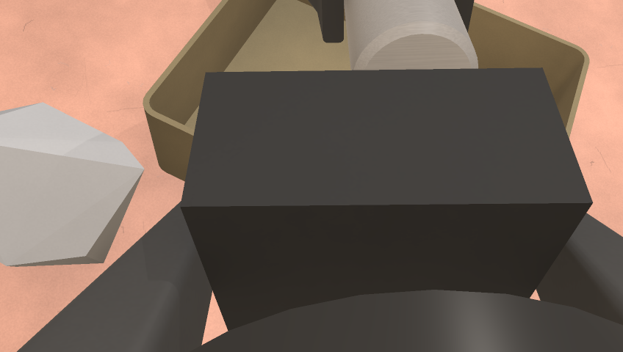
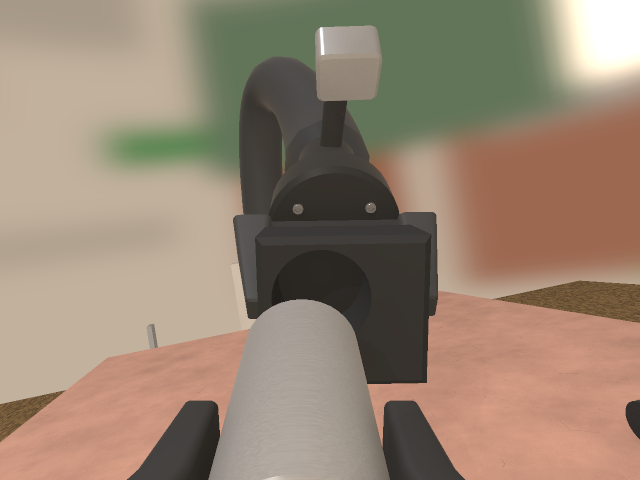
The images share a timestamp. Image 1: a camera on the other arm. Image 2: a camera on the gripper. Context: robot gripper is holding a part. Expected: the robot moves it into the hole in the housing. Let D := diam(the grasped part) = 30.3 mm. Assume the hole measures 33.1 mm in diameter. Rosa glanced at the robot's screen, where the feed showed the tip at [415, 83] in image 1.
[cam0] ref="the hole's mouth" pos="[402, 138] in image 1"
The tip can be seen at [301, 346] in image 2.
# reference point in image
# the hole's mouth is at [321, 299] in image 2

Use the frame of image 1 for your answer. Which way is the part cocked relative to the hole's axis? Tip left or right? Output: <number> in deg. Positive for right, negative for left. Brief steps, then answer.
Tip at [415, 83]
30 mm back along its center line: [400, 21]
If it were straight, that would be at [404, 7]
The difference has a component of 5.4 px left
At about 3.7 px/mm, that's 5.4 / 3.7 = 1.5 mm
Its back end leans asin(1.5 / 30) = 3° that way, so its tip points right
Final answer: 3
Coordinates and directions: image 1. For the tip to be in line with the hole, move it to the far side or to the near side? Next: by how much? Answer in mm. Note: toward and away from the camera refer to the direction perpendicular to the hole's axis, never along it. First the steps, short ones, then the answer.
Image 1: tip at [415, 83], hole at [402, 138]
Image 2: tip at [301, 346], hole at [321, 299]
Let g be the gap along the axis, d the offset away from image 1's camera, and s the offset to the right in image 1
s ≈ 4.5 mm
In image 1 it looks 12.8 mm out along the axis: 0.75 g - 0.66 d + 0.02 s = 12.8
In image 2 it looks 12.6 mm out along the axis: 0.29 g + 0.92 d - 0.24 s = 12.6
Solving: g = 23.5 mm, d = 7.5 mm
Final answer: near side, 7.5 mm
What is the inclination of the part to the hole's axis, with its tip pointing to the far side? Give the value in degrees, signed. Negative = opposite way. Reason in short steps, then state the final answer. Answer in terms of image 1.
Tip at [415, 83]
30 mm back along its center line: [400, 21]
If it were straight, that would be at [404, 7]
The difference has a component of 11.9 px to the far side
At about 3.02 px/mm, that's 11.9 / 3.02 = 3.9 mm
Its back end leans asin(3.9 / 30) = 7° that way, so its tip points to the near side
Final answer: -7
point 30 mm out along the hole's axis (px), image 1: [391, 44]
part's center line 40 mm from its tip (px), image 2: [299, 468]
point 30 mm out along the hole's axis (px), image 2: [323, 334]
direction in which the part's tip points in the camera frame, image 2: [-0.03, -0.29, 0.96]
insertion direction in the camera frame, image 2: [-0.01, -0.16, 0.99]
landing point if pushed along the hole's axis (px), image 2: [303, 317]
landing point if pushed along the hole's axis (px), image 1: [427, 158]
